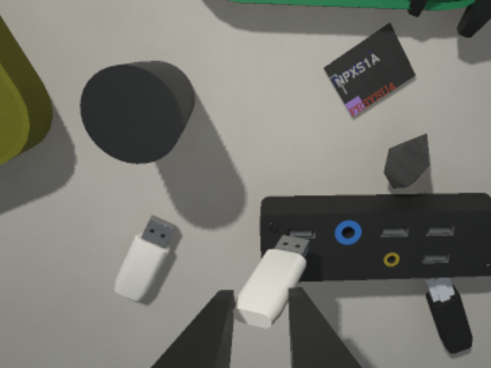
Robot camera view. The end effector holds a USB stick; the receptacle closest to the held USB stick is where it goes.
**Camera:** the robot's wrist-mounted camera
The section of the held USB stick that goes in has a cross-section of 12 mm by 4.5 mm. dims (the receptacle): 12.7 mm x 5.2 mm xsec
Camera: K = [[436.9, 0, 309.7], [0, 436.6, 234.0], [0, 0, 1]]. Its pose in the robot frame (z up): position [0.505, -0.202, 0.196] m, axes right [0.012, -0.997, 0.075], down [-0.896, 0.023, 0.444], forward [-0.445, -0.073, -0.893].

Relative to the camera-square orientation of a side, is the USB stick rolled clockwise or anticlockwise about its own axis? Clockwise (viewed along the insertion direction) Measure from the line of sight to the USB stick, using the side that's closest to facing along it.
Anticlockwise
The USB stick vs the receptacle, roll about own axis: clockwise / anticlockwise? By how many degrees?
0°
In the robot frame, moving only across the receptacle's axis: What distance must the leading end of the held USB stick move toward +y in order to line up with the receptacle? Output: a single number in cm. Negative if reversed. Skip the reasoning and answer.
-0.26
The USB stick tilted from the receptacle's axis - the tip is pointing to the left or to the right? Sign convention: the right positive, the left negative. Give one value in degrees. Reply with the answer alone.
23
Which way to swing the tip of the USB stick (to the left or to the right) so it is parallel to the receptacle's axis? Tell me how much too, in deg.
Left, 23°
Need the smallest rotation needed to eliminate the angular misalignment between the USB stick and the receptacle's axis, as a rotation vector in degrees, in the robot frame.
[22, 10, 0]
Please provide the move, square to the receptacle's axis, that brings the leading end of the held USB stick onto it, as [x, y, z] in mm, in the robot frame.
[-2.1, -2.6, 0.0]
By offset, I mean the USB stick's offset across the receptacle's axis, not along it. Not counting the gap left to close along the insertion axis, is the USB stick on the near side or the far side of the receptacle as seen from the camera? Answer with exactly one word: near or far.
near
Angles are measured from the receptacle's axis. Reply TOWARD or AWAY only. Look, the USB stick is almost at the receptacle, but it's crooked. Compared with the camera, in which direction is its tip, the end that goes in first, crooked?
TOWARD
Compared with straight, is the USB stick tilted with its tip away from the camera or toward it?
It's tilted with its tip toward the camera.
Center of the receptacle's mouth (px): (300, 233)
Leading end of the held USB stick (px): (296, 241)
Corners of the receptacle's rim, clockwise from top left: (286, 228), (315, 228), (315, 238), (286, 239)
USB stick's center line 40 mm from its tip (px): (258, 307)
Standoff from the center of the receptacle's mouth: 1.14 cm
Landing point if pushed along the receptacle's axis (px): (295, 229)
